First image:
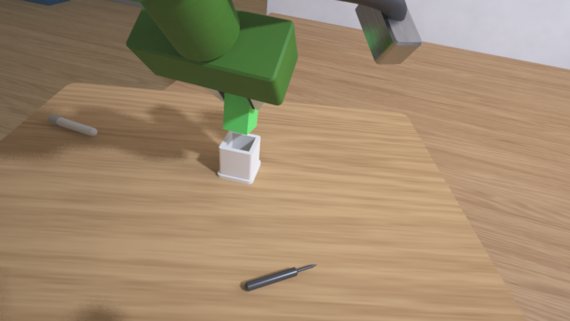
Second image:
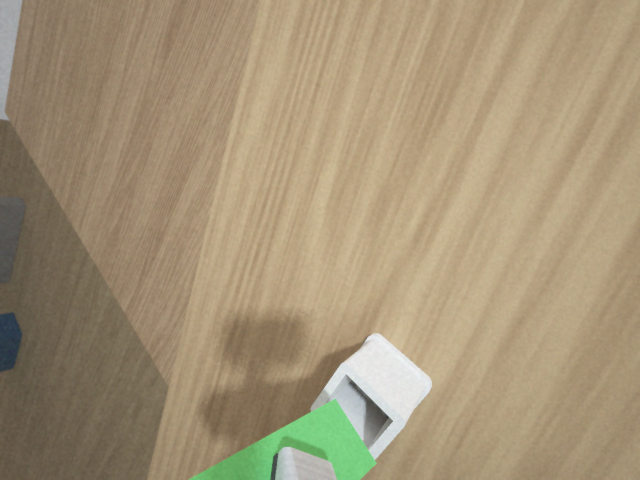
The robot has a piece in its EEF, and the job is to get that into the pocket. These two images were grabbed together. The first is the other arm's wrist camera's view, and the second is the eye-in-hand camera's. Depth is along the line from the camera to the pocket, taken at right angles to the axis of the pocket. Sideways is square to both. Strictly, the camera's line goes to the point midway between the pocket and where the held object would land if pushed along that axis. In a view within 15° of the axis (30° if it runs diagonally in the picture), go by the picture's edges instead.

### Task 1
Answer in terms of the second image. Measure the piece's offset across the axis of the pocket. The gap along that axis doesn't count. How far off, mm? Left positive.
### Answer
-2.3 mm

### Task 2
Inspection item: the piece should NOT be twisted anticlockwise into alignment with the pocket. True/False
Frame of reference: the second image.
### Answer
False

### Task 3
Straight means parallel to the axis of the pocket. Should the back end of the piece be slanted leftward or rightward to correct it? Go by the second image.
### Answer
It should be slanted rightward.

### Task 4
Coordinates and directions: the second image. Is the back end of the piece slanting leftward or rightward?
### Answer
It slants leftward.

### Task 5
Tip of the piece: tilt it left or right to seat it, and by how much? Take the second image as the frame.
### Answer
Left by 10°
